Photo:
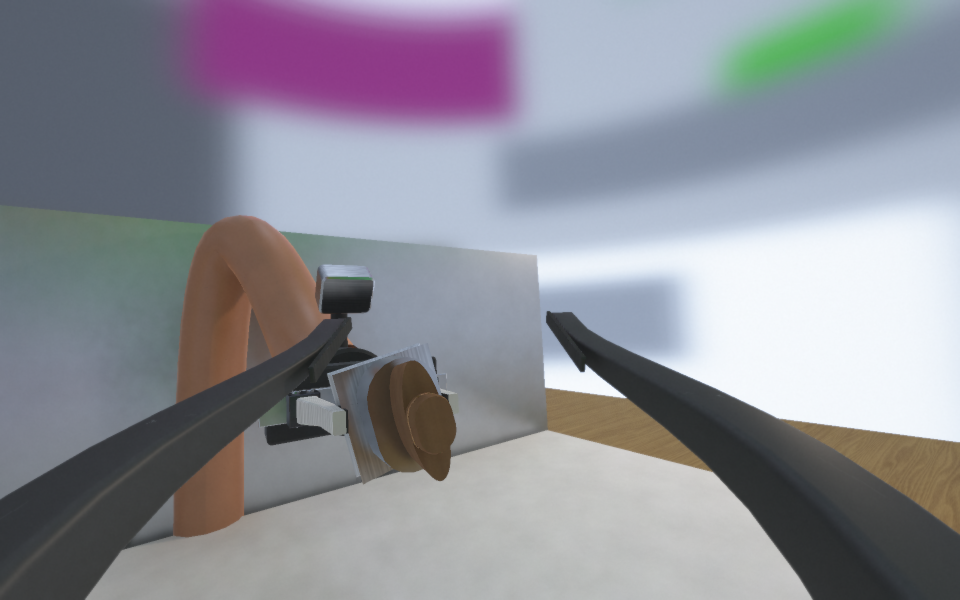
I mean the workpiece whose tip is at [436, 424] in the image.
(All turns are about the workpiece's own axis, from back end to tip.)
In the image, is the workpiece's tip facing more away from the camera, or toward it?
toward
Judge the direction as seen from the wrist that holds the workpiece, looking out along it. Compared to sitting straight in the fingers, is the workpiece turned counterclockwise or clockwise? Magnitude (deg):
clockwise, 14°
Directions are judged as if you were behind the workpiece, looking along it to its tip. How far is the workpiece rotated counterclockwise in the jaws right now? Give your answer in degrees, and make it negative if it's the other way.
-14
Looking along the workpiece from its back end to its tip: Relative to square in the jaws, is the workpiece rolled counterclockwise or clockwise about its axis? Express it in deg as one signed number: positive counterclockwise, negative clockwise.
-14
